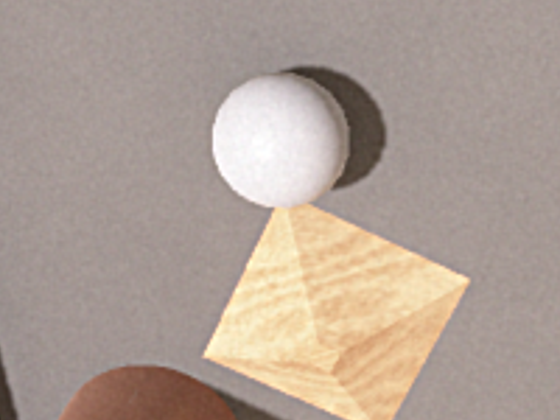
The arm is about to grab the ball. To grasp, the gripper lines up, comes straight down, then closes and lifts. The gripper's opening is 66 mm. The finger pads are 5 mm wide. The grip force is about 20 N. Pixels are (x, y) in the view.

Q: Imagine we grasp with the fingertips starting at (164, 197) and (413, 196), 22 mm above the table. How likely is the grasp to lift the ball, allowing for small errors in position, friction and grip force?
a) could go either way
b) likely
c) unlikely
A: c
